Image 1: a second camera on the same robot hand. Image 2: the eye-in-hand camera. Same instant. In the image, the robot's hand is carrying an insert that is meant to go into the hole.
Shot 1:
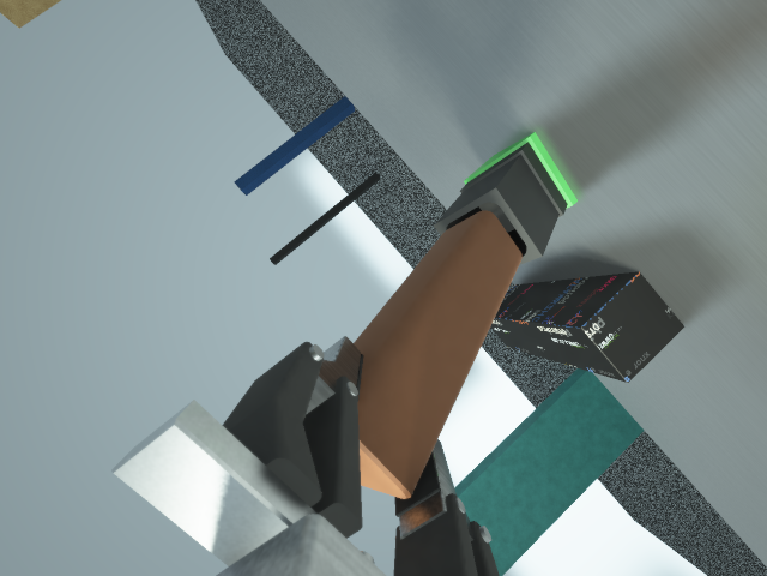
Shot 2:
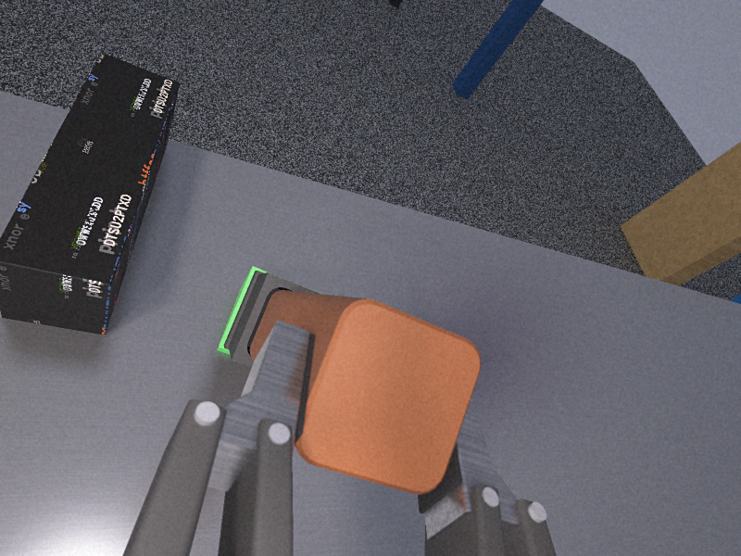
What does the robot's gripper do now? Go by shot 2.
It's lined up and straight, so push it straight in.
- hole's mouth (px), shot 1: (484, 239)
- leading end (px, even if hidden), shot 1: (480, 246)
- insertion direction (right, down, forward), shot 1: [0.51, -0.59, 0.62]
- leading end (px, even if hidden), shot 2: (295, 334)
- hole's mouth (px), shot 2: (293, 332)
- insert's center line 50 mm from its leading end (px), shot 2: (313, 346)
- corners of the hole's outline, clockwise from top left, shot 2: (272, 282), (341, 310), (314, 380), (242, 355)
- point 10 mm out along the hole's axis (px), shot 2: (296, 334)
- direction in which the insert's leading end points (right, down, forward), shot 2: [-0.32, 0.01, 0.95]
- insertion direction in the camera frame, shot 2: [-0.32, 0.01, 0.95]
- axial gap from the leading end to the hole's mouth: 8.6 mm
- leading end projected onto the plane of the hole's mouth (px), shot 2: (293, 333)
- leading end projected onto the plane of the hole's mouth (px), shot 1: (485, 239)
